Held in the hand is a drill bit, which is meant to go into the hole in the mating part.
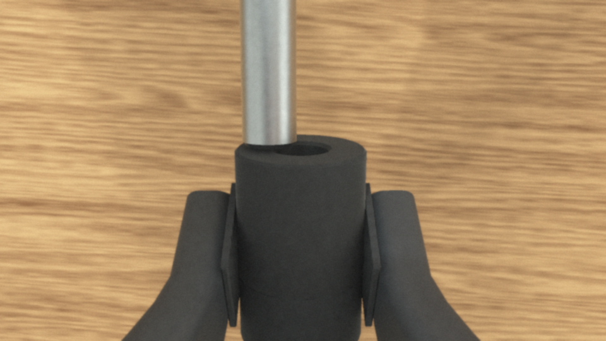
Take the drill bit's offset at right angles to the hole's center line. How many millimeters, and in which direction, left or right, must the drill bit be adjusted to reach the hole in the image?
5 mm, right

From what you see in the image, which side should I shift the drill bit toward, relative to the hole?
The right

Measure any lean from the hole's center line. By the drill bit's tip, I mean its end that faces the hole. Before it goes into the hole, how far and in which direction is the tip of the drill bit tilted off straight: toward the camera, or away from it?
5° toward the camera
